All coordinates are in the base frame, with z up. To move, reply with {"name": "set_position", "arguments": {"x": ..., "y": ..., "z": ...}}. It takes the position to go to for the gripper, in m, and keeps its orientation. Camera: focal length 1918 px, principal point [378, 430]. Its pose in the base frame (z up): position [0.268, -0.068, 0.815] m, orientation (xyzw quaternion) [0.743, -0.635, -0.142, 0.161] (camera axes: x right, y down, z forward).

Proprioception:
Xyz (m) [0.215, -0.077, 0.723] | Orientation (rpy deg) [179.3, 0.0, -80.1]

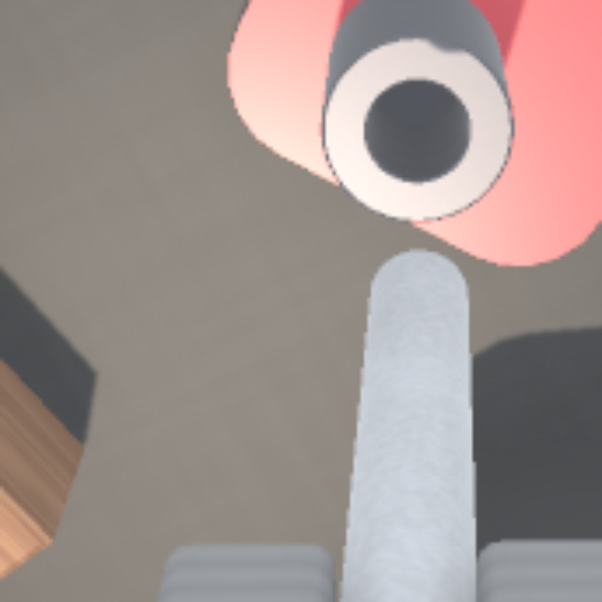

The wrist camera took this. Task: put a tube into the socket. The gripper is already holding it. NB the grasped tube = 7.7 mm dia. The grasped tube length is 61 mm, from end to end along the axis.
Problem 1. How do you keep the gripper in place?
{"name": "set_position", "arguments": {"x": 0.215, "y": -0.077, "z": 0.723}}

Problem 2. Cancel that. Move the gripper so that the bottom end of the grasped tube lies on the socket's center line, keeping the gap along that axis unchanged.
{"name": "set_position", "arguments": {"x": 0.218, "y": -0.077, "z": 0.723}}

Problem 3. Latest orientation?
[179.3, 0.0, -80.1]
